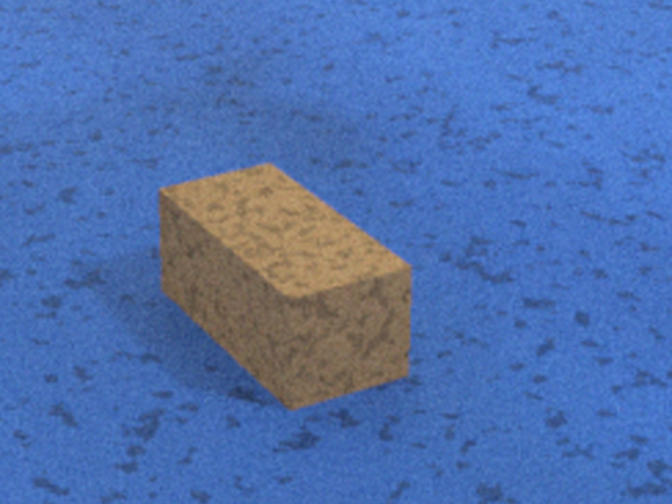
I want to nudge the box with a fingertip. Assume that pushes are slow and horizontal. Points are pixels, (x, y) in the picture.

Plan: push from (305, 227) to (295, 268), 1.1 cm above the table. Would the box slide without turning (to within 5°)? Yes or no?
No
